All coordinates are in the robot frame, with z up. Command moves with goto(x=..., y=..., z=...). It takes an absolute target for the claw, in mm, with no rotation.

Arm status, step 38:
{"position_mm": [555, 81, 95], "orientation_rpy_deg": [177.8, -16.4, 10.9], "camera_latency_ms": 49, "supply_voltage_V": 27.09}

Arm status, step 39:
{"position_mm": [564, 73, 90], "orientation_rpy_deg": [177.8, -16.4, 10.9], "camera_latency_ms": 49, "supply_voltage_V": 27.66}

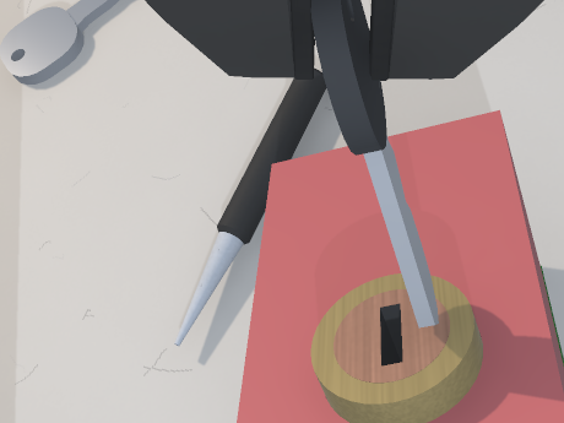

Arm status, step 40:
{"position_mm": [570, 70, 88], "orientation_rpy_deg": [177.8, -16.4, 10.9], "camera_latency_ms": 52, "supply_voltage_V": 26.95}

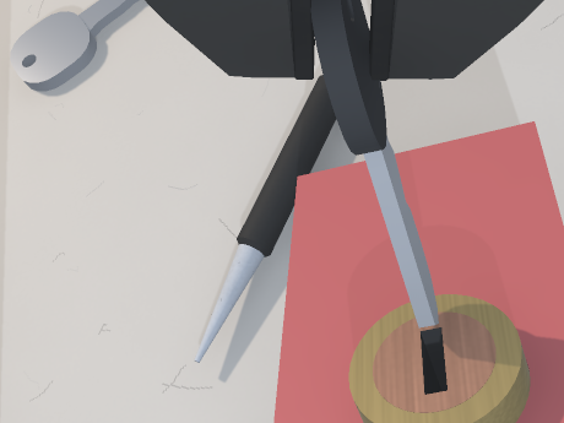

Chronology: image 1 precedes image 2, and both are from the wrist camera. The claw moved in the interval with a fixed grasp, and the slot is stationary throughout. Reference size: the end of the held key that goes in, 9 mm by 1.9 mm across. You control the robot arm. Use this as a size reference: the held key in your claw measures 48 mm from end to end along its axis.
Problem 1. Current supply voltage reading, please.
26.95 V

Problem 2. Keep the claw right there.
goto(x=570, y=70, z=88)

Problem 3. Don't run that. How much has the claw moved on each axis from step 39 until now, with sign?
[6, -3, -2]

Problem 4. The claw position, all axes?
[570, 70, 88]
